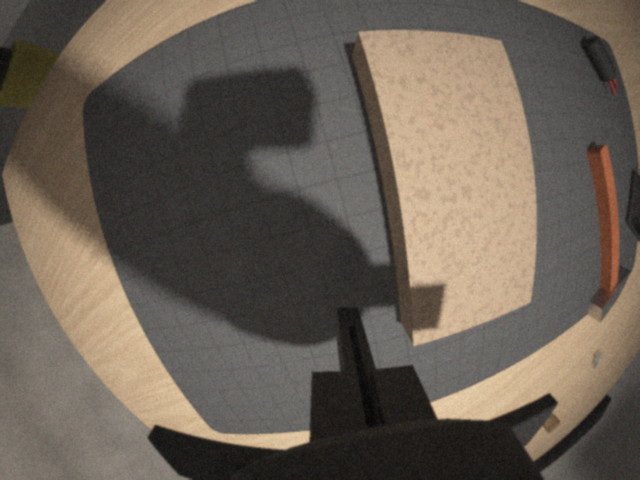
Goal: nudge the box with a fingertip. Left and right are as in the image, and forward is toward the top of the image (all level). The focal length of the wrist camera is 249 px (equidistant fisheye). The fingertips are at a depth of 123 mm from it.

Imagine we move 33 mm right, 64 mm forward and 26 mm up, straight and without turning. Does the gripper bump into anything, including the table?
No.
